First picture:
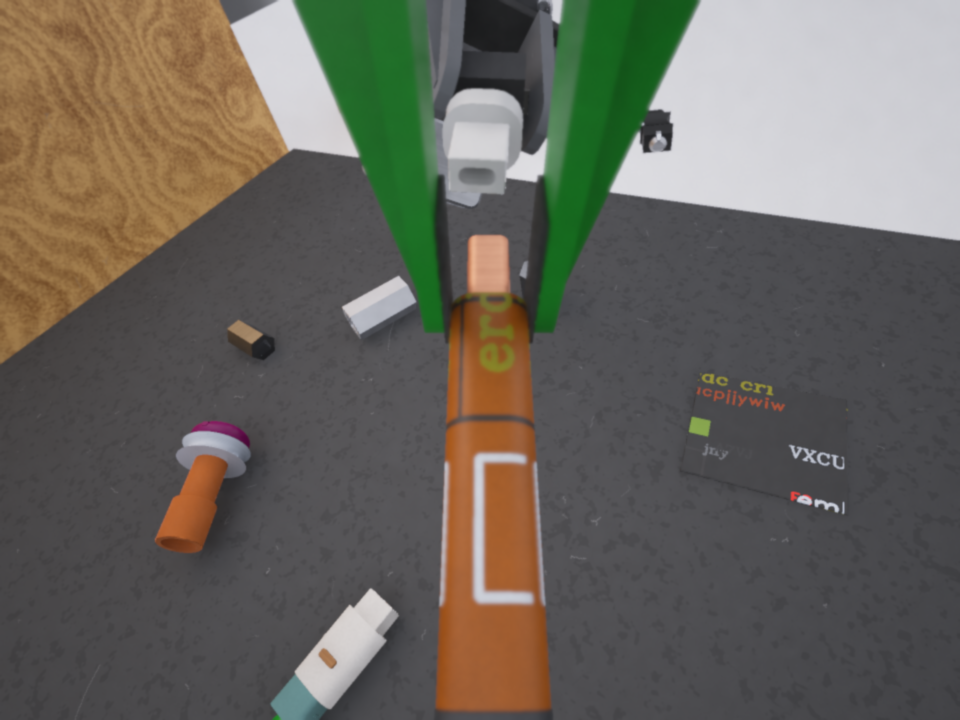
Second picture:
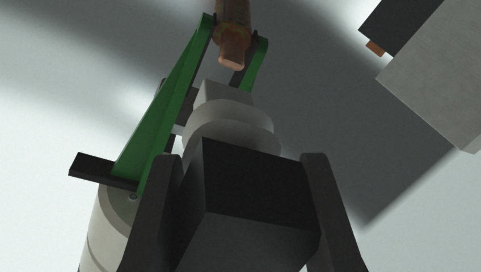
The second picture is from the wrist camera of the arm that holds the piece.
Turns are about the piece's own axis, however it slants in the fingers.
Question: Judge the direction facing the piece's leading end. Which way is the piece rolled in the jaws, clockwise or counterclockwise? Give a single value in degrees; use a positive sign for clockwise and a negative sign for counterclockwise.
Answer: -24
